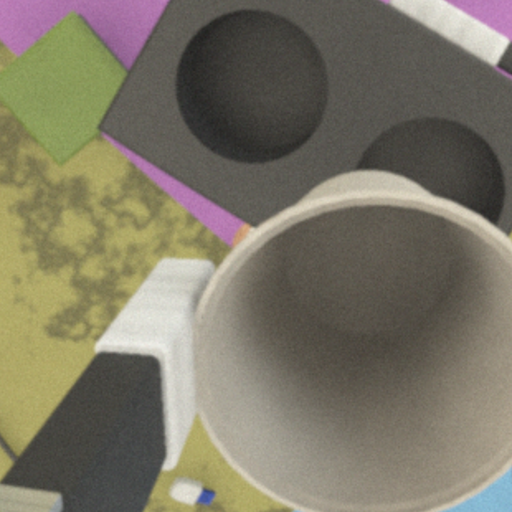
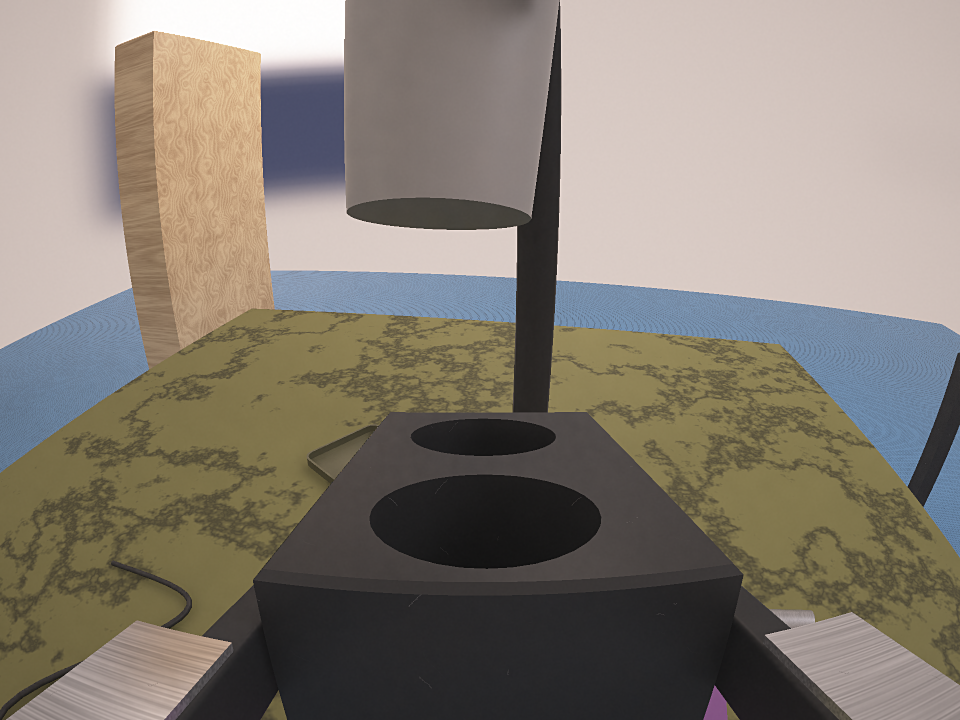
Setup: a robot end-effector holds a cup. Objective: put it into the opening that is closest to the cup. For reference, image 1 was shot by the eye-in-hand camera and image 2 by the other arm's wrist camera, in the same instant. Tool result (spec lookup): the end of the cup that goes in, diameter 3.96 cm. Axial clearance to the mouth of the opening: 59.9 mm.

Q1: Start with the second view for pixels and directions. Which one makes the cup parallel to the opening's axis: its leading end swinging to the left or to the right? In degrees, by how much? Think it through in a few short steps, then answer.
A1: Leading end at (438, 216)
50 mm back along its center line: (450, 17)
If it were straight, that would be at (442, 18)
The difference has a component of 8.4 px to the right
At about 4.24 px/mm, that's 8.4 / 4.24 = 2.0 mm
Its tail end leans asin(2.0 / 50) = 2° that way, so its leading end points to the left
Final answer: 2° right
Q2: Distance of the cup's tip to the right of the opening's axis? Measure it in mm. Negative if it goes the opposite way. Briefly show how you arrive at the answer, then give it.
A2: Leading end at (438, 216), opening at (485, 511)
Gap along the axis ≈ 59.9 mm
Pushed straight in, it lands at (440, 486)
Its miss has a component of 44.2 px to the left
Scale that way ≈ 4.7 px/mm
Offset = 44.2 / 4.7 = 9.4 mm
Final answer: -9.4
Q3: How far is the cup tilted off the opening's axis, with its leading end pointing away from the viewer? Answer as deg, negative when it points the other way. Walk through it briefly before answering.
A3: If it were straight, the cup would be seen about 100° from end-on
It's seen about 100° from end-on
Its tail end leans 100 - 100 = 0°
Final answer: 0
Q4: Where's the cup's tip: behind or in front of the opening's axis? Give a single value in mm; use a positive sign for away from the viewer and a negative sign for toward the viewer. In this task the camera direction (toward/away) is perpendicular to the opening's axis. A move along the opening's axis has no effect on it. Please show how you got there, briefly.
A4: The second view: leading end at (438, 216), opening at (485, 511)
The first view: leading end at (367, 256), opening at (428, 193)
Let g be the gap along the axis, d the offset away from the second view's camera, and s the offset to the right in the second view
s ≈ -9.4 mm
In the second view it looks 60.6 mm out along the axis: 0.92 g + 0.4 d + 0.02 s = 60.6
In the first view it looks 9.9 mm out along the axis: 0.23 g - 0.69 d - 0.68 s = 9.9
Solving: g = 59.6 mm, d = 14.8 mm
Final answer: 14.8
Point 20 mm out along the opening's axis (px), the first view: (433, 209)
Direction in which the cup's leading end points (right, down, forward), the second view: [-0.04, 0.99, 0.11]
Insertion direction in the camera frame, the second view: [0.00, 0.99, 0.11]
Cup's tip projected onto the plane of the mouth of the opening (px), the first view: (369, 197)
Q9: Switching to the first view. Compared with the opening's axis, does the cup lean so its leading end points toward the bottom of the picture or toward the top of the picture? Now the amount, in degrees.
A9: 2° down
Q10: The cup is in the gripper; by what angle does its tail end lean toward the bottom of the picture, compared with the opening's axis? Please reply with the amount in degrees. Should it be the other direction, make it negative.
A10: -2
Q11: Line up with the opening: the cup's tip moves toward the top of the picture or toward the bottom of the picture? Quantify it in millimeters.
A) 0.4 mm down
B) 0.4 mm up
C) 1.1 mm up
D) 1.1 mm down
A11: C
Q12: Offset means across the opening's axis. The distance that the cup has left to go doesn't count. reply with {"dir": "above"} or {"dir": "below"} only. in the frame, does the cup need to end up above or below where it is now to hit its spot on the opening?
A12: {"dir": "above"}
